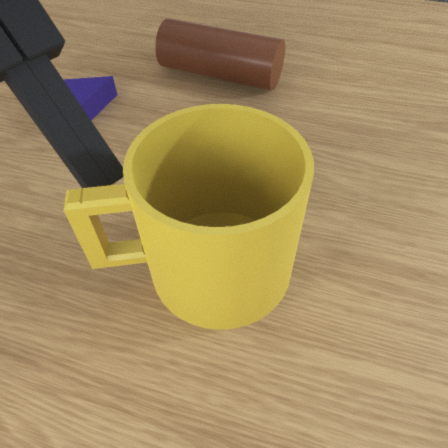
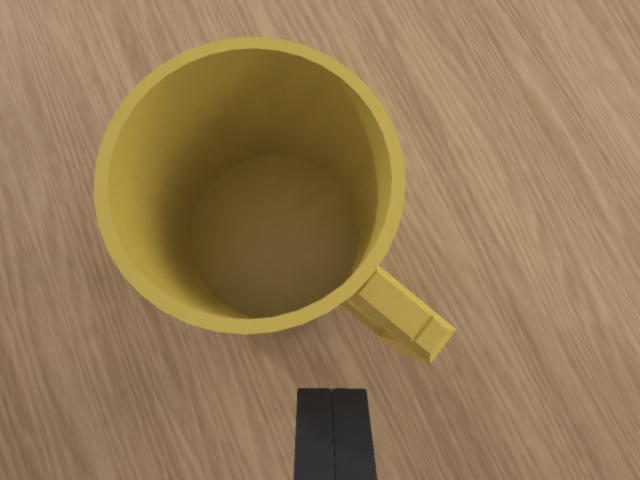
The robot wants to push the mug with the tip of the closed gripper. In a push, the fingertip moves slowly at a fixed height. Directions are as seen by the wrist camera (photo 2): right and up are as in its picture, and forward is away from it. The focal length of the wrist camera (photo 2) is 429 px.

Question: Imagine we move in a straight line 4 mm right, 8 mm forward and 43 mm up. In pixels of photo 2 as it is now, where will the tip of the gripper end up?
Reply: (341, 260)

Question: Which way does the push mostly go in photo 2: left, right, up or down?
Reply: up

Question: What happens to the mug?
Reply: It slides, and turns counterclockwise by about 15° (seen from above).

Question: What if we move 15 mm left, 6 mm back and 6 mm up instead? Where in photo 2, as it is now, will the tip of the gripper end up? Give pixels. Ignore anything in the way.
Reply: (281, 381)

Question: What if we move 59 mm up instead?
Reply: (331, 210)
